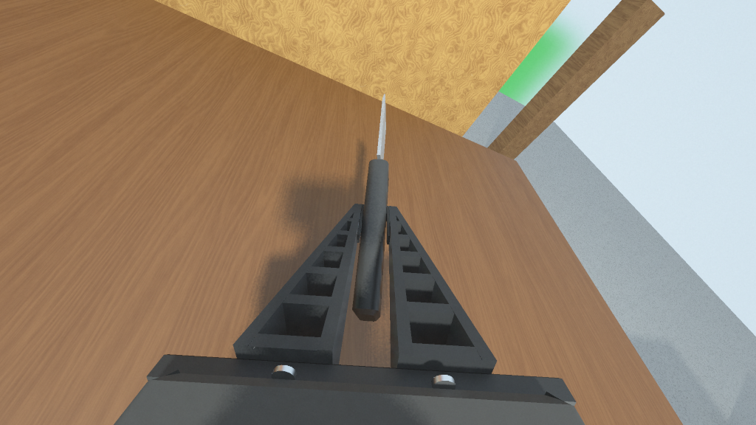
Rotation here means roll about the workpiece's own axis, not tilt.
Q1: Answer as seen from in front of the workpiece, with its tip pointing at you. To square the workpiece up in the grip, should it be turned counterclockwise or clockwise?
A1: Counterclockwise

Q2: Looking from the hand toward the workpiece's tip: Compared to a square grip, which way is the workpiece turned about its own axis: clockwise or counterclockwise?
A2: Counterclockwise

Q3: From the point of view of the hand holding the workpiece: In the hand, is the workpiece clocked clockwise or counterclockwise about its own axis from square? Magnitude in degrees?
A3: 5.0 degrees counterclockwise
